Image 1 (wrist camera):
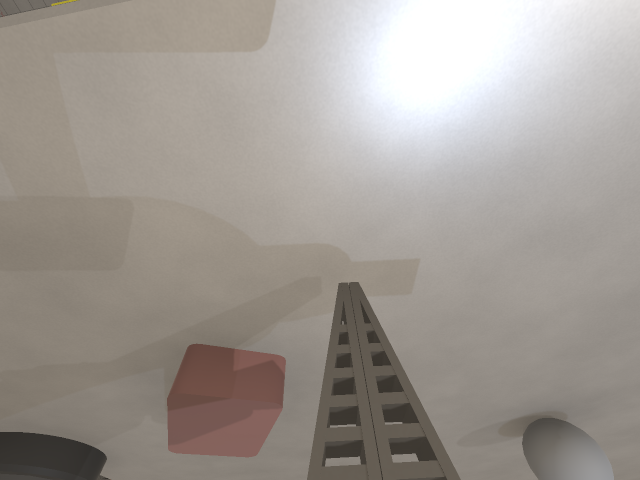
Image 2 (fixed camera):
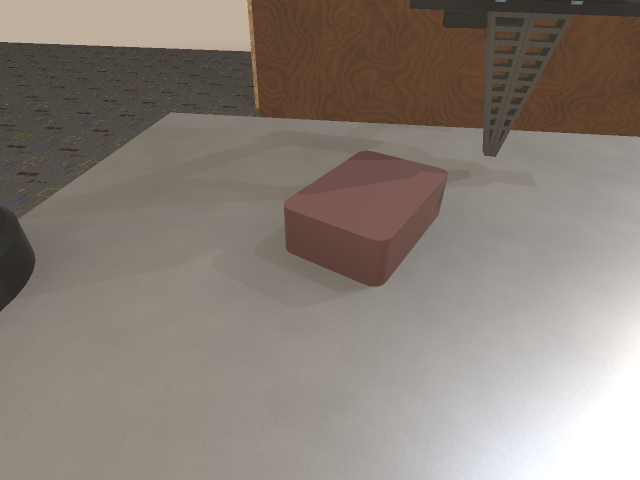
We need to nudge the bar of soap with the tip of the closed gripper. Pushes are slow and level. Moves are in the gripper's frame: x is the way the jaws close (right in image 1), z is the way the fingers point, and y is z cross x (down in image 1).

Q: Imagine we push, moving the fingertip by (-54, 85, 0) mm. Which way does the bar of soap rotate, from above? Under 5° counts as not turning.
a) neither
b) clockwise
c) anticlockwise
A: b
